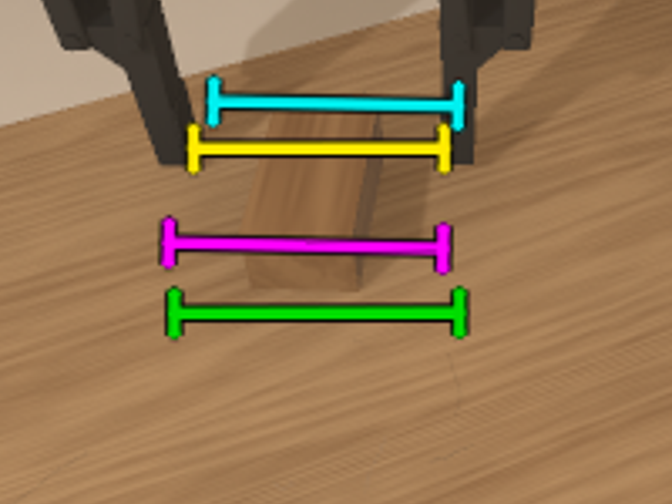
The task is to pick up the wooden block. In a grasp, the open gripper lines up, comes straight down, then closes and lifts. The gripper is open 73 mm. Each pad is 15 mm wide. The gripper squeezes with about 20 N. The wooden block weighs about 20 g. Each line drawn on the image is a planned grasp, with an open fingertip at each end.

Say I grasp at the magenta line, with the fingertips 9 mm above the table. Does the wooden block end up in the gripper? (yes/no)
yes
